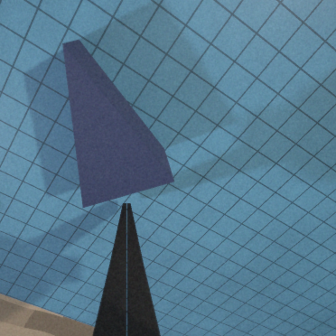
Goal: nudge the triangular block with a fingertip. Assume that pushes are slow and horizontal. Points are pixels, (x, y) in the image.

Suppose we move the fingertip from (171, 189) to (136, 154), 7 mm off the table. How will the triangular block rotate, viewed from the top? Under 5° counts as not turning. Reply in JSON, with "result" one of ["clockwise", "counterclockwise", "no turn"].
{"result": "no turn"}
